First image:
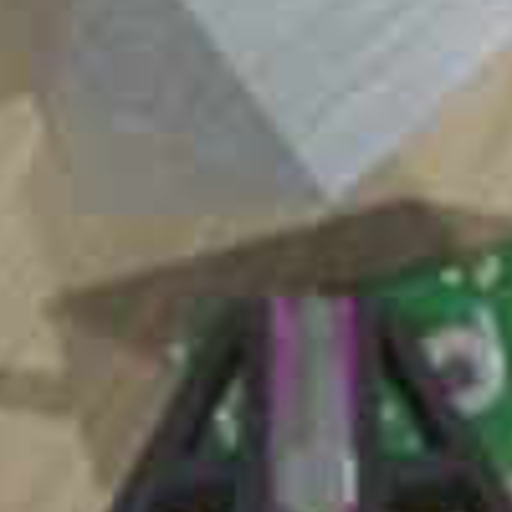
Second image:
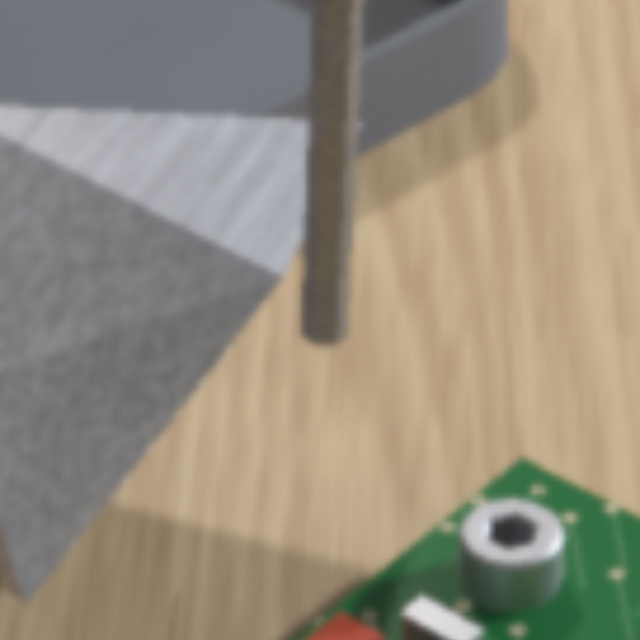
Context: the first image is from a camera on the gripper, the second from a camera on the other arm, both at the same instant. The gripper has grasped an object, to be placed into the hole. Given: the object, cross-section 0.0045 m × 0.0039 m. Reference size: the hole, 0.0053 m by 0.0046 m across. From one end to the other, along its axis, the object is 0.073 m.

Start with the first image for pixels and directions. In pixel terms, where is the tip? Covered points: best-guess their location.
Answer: [310, 314]
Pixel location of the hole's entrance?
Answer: [455, 374]
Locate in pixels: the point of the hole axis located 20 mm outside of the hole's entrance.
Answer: [444, 426]
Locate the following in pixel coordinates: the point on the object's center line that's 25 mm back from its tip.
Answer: [311, 347]
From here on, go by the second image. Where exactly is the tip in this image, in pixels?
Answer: [323, 338]
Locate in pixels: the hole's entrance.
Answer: [511, 530]
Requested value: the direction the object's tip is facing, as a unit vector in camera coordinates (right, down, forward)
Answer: [-0.03, 0.83, 0.56]
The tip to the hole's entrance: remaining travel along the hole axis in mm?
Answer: 22.4 mm
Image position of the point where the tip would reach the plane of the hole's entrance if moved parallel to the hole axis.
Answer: [333, 516]
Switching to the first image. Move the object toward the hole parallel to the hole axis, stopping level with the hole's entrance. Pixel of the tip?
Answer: [341, 272]
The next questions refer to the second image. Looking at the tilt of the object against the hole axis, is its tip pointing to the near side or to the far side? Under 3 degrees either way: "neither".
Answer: near side
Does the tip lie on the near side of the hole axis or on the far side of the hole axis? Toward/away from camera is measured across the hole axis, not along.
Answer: far side
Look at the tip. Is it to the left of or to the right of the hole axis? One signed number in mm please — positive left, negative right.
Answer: +17.9
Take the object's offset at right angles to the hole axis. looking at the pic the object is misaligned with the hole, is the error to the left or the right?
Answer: to the left
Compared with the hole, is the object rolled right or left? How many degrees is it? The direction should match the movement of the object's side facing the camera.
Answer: Can't tell exactly from this view: probably between 23 degrees left and 9 degrees right. A closer look or another angle would help.
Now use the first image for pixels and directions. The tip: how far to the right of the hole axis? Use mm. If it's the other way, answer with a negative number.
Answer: -13.7
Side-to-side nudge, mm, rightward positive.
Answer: 13.7 mm
